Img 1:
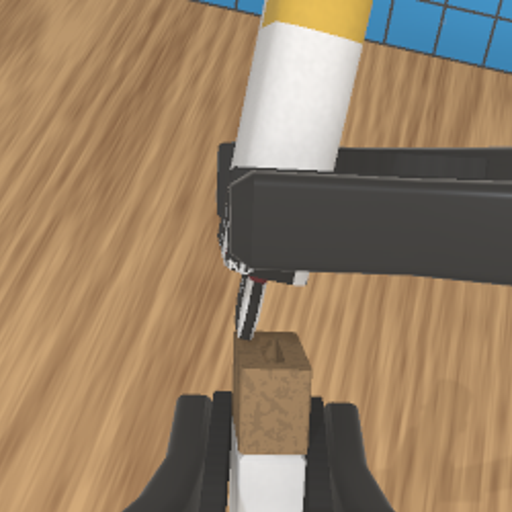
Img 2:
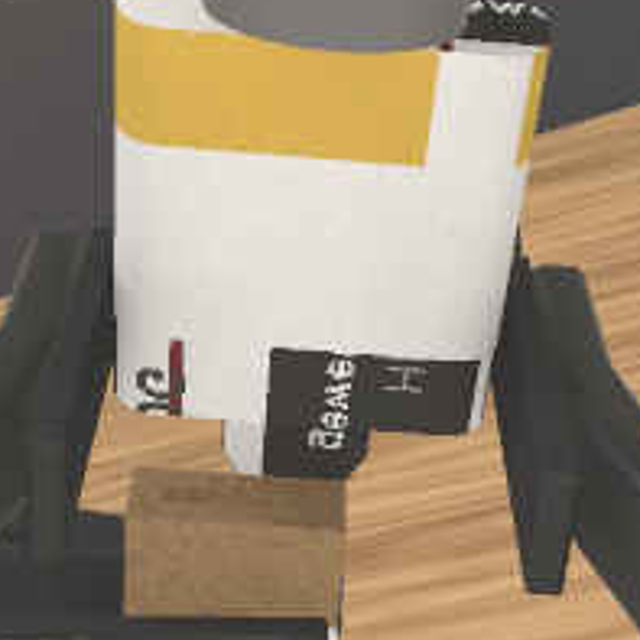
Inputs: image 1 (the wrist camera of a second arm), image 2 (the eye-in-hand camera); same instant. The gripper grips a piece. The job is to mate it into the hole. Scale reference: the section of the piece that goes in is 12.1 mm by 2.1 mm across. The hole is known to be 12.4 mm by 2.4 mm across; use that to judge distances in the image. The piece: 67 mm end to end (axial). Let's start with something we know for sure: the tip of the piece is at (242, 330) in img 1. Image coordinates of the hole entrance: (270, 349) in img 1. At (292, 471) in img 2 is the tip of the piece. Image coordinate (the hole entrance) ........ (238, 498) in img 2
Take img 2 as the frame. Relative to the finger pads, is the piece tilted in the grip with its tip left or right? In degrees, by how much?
left, 1 degree
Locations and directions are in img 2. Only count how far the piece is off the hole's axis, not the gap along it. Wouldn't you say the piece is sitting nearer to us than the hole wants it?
No
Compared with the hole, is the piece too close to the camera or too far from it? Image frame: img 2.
Too far
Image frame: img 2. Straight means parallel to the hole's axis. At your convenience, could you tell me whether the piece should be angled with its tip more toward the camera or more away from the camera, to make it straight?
Toward
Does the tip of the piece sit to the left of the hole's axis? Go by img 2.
no
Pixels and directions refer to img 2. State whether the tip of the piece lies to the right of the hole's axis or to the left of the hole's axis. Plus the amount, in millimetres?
right, 4 mm
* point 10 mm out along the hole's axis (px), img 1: (274, 262)
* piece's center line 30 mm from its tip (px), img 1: (300, 65)
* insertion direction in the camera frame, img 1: [-0.06, 0.92, 0.38]
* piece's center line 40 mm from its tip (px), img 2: (332, 36)
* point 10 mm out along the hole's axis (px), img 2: (244, 391)
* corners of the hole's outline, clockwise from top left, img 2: (165, 485), (312, 495), (311, 510), (162, 501)
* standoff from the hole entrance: 1 mm
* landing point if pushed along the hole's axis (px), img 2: (291, 481)
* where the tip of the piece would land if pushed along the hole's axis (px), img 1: (242, 339)
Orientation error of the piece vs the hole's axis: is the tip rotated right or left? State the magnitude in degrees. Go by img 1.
left, 10 degrees
